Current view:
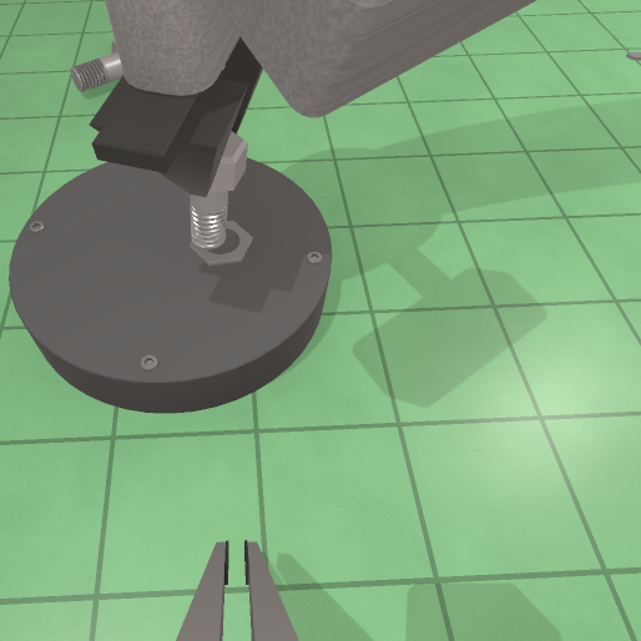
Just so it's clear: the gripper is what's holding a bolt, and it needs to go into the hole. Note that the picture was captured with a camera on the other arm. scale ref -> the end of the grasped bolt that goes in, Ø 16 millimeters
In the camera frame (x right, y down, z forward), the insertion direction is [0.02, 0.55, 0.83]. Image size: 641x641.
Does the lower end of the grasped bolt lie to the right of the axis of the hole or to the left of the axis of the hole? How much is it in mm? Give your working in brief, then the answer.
Tip at (208, 237), hole at (221, 240)
Gap along the axis ≈ 0.8 mm
Pushed straight in, it lands at (208, 239)
Its miss has a component of 12.5 px left
Scale that way ≈ 2.23 px/mm
Offset = 12.5 / 2.23 = 5.6 mm
Answer: 5.6 mm left
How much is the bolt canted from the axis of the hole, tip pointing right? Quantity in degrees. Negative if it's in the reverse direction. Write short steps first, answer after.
Tip at (208, 237)
20 mm back along its center line: (209, 201)
If it were straight, that would be at (205, 202)
The difference has a component of 4.1 px right
At about 2.41 px/mm, that's 4.1 / 2.41 = 1.7 mm
Its top leans asin(1.7 / 20) = 5° that way, so its tip points left
Answer: -5
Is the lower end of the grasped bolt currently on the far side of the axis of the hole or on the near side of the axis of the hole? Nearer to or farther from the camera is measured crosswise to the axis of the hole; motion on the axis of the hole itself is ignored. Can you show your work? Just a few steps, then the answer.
Tip at (208, 237), hole at (221, 240)
Gap along the axis ≈ 0.8 mm
Pushed straight in, it lands at (208, 239)
Its miss has a component of 2.5 px to the far side
Scale that way ≈ 1.58 px/mm
Offset = 2.5 / 1.58 = 1.6 mm
Answer: Far side
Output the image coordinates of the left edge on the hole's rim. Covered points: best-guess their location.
(202, 242)
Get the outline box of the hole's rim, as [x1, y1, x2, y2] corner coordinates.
[202, 227, 239, 254]
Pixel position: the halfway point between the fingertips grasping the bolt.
(216, 159)
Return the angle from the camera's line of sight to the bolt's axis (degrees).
48
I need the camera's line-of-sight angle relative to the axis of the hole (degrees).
46
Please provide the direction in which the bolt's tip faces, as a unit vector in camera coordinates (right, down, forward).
[-0.07, 0.58, 0.81]
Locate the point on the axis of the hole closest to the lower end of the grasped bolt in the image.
(221, 239)
